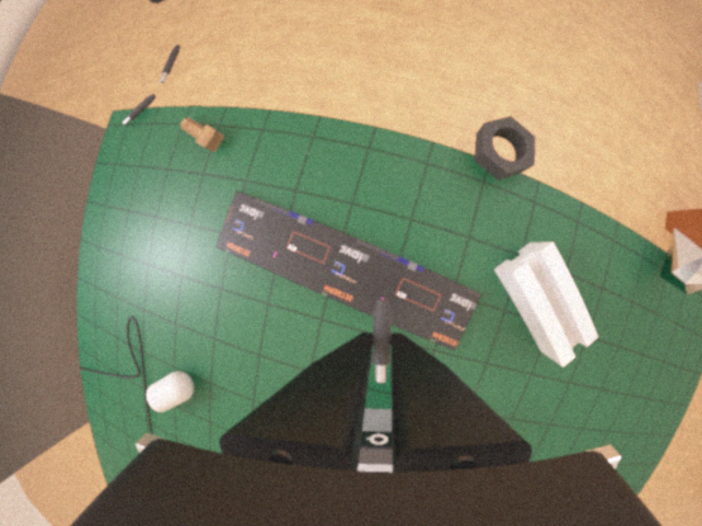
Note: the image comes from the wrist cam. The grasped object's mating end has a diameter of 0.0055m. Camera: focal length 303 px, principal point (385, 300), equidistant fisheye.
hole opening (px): (378, 439)
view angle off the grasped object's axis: 65 deg
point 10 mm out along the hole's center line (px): (378, 425)
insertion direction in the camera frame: [-0.01, 0.99, 0.16]
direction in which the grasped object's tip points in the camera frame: [-0.02, 0.98, 0.18]
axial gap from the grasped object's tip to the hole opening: 37.9 mm
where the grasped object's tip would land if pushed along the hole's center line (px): (380, 439)
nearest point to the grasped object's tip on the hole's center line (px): (379, 381)
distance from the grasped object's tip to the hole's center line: 0.9 mm
